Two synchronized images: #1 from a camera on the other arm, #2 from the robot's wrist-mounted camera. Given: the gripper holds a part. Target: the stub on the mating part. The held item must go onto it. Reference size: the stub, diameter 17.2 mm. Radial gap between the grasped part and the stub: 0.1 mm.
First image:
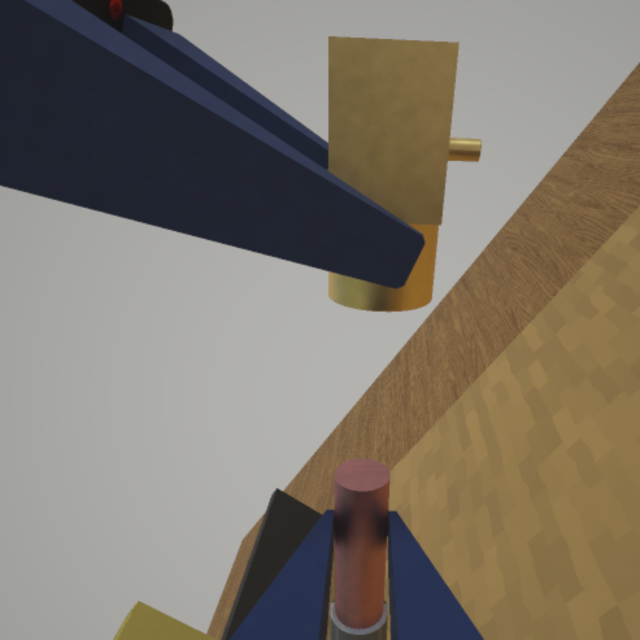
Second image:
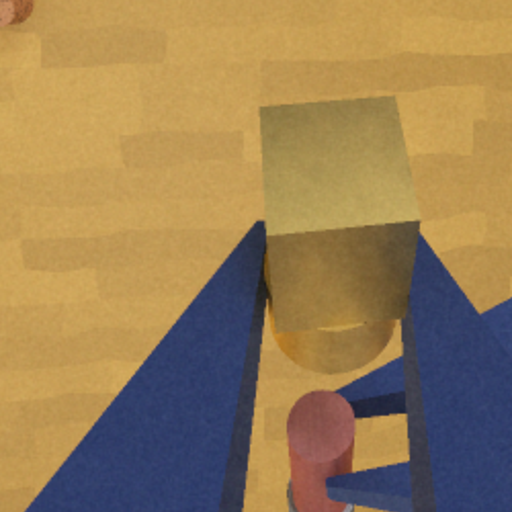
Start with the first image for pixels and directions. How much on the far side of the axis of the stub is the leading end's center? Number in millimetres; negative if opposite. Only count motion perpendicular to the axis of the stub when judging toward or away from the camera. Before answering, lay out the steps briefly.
The first image: leading end at (379, 296), stub at (362, 474)
The second image: leading end at (333, 310), stub at (321, 424)
Let g be the gap along the axis, d the offset away from the first image's camera, and s the offset to the right in the first image
s ≈ 3.6 mm
In the first image it looks 44.4 mm out along the axis: 0.82 g + 0.58 d - 0.01 s = 44.4
In the second image it looks 2.5 mm across the axis (right is positive): -1.0 d - 0.09 s = 2.5
Solving: g = 56.2 mm, d = -2.8 mm
=> -2.8
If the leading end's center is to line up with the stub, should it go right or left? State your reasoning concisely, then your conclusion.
Leading end at (379, 296), stub at (362, 474)
Gap along the axis ≈ 56.4 mm
Pushed straight on, it lands at (373, 479)
Its miss has a component of 11.8 px right
Scale that way ≈ 3.3 px/mm
Offset = 11.8 / 3.3 = 3.6 mm
=> left
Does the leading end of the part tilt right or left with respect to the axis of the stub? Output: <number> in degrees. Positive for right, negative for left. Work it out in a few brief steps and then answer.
Leading end at (379, 296)
50 mm back along its center line: (391, 62)
If it were straight, that would be at (387, 62)
The difference has a component of 3.7 px right
At about 4.78 px/mm, that's 3.7 / 4.78 = 0.8 mm
Its rear end leans asin(0.8 / 50) = 1° that way, so its leading end points left
=> -1
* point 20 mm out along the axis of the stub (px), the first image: (363, 416)
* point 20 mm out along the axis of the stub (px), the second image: (321, 395)
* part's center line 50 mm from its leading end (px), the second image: (335, 169)
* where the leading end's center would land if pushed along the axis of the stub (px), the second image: (331, 408)
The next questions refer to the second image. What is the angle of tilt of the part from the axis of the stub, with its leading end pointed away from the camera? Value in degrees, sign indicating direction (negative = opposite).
-1
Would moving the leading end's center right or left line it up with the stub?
left
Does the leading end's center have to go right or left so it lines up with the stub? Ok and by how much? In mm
left, 2.5 mm
